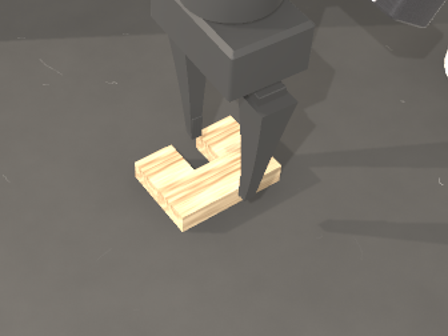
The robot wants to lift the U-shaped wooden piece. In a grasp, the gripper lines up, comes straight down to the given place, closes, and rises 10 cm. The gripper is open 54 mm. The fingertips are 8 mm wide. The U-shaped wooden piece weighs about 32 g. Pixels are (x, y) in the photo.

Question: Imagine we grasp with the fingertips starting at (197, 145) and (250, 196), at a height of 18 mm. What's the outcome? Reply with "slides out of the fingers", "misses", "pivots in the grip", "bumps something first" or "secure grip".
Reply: misses
